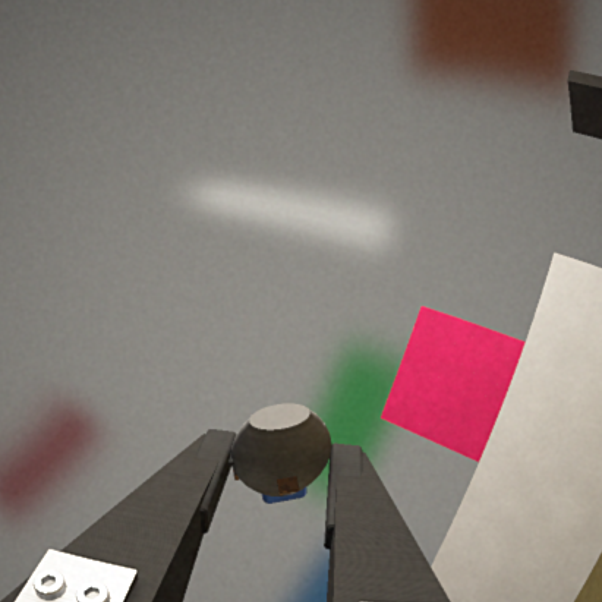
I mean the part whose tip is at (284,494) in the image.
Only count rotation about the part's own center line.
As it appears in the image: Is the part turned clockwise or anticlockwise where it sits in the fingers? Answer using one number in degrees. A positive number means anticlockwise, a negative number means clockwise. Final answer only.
18

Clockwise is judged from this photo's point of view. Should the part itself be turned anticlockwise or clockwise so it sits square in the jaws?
Clockwise
